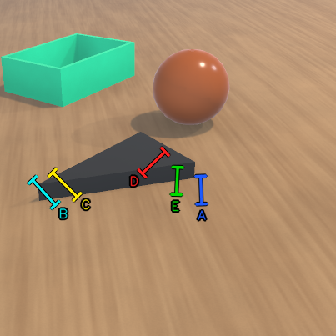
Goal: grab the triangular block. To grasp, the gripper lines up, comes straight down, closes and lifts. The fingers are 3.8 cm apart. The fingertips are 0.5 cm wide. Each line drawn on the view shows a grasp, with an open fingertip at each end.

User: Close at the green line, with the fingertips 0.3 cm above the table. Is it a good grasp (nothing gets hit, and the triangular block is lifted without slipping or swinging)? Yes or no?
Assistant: No
